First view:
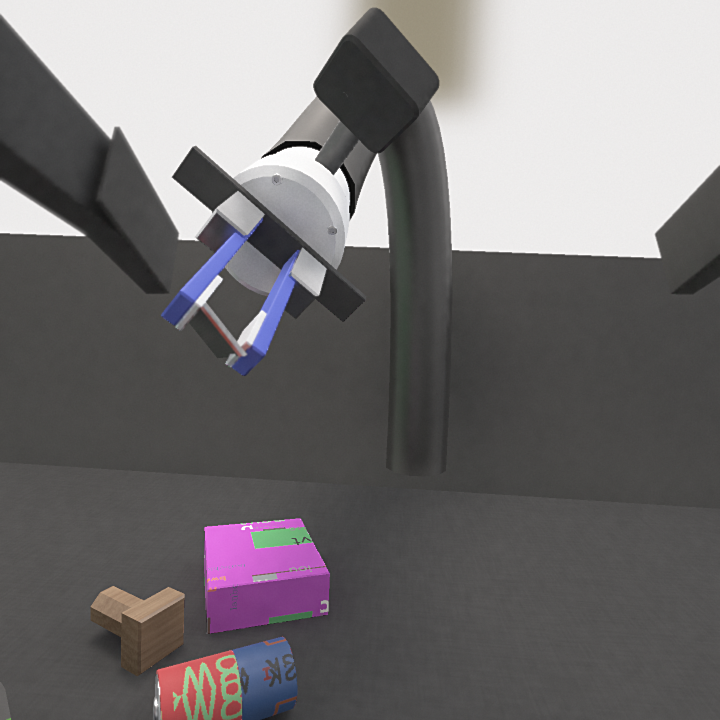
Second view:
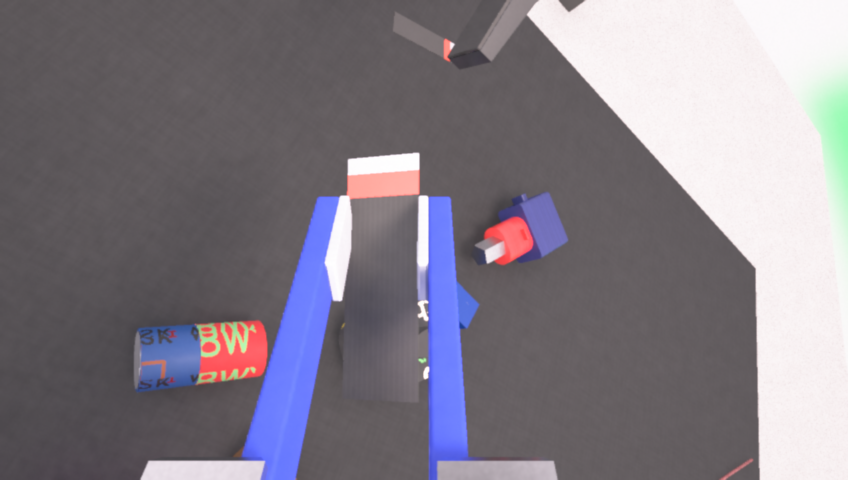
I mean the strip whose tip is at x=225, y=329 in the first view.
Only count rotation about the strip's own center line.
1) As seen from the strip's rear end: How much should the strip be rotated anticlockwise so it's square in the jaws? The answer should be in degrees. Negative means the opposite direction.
-15
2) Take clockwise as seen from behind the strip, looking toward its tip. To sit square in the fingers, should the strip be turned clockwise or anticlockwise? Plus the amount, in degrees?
clockwise, 15°
